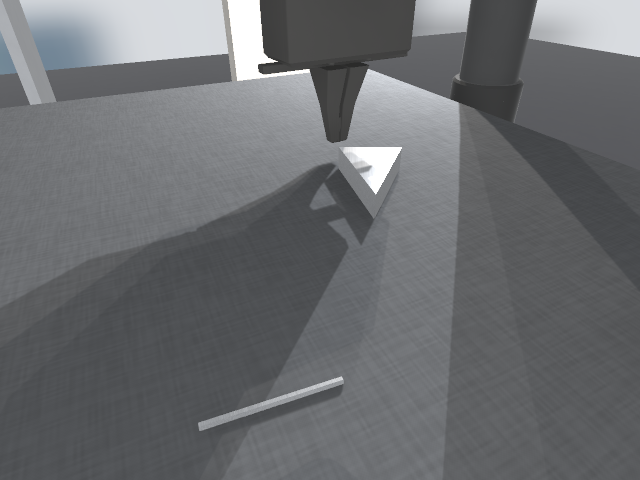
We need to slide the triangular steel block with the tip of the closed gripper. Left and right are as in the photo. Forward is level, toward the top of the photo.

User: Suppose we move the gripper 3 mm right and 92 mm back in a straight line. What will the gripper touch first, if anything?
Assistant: The triangular steel block
